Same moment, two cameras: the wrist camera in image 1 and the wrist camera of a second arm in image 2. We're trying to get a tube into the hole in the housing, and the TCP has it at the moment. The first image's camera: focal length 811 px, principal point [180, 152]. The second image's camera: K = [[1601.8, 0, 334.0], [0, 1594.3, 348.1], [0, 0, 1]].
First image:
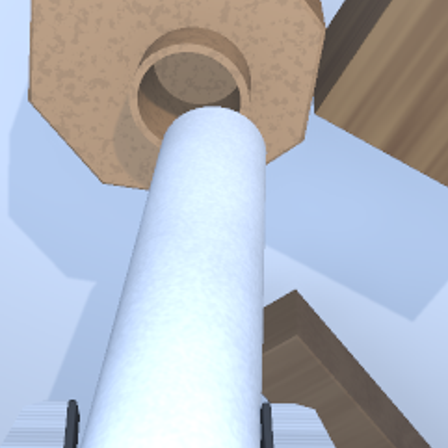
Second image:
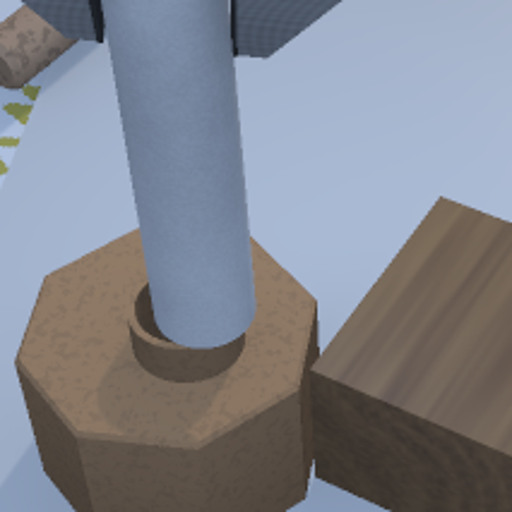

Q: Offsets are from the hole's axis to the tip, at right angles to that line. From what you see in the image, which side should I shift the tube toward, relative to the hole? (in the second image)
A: The left
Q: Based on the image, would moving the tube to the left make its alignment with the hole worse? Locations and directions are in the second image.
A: No
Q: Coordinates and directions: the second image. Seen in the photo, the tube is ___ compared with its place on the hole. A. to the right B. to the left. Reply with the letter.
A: A
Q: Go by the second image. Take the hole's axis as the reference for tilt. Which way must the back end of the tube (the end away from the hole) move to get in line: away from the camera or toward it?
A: Away from the camera
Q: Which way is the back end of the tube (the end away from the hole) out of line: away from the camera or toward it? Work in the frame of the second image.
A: Toward it
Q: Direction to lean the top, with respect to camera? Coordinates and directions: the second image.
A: Away from the camera.
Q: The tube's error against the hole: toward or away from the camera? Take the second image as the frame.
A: Toward
